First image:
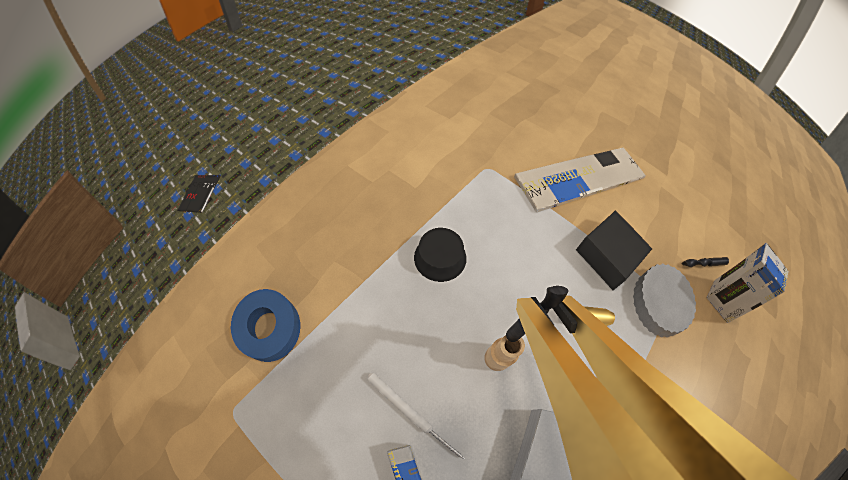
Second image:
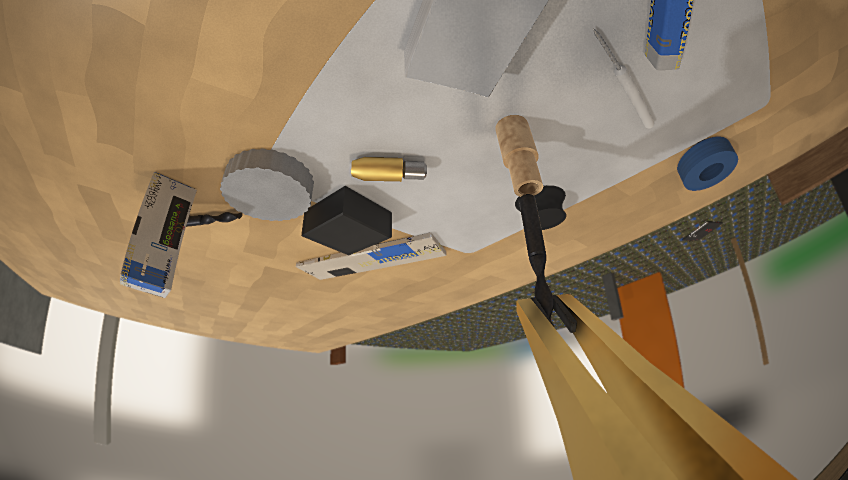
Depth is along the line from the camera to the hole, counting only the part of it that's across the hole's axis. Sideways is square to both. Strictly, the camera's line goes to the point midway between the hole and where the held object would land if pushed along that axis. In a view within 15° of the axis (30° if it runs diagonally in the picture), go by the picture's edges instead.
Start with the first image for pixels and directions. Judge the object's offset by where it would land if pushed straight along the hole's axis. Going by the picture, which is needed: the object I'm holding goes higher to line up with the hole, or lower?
lower
